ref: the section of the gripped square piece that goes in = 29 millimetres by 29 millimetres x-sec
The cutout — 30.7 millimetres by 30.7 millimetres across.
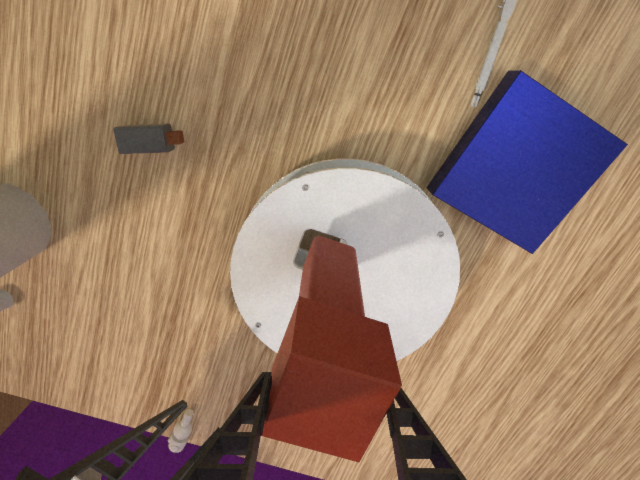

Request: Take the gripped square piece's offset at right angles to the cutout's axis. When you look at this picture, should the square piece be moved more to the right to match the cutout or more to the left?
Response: left
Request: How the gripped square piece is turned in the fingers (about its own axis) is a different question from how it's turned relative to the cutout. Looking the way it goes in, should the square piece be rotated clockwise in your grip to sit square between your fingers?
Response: No
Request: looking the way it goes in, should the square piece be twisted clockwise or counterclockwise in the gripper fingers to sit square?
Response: counterclockwise
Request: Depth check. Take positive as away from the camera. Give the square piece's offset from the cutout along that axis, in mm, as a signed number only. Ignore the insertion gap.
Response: -4
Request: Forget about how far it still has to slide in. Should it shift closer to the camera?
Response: No
